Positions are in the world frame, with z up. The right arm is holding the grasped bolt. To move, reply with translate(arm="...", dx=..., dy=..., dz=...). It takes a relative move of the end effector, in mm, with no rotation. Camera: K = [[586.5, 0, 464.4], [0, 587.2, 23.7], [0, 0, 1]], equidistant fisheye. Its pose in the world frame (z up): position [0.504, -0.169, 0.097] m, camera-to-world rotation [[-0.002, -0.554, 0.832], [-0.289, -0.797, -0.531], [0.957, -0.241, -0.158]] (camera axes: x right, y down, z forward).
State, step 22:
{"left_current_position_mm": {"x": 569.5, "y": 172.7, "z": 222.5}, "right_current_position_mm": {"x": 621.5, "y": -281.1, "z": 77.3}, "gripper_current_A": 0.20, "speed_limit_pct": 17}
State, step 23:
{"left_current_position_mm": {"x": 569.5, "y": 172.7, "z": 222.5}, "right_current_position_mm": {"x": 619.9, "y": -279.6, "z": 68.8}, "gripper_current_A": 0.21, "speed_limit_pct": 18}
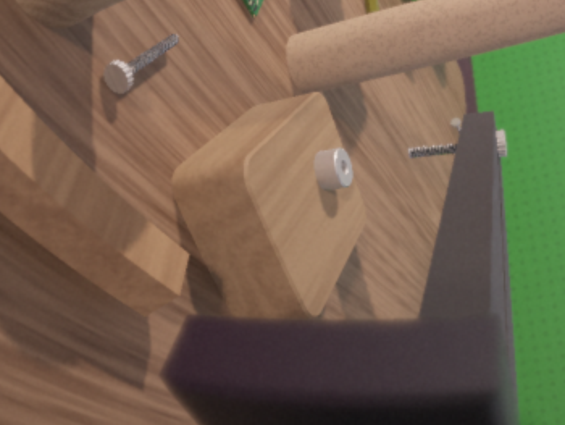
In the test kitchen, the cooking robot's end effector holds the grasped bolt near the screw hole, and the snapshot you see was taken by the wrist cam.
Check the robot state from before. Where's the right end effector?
{"x": 619.9, "y": -279.6, "z": 68.8}

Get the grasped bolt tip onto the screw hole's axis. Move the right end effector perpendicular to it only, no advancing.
translate(arm="right", dx=-0.8, dy=0.2, dz=0.0)

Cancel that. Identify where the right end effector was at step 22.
{"x": 621.5, "y": -281.1, "z": 77.3}

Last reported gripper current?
0.21 A
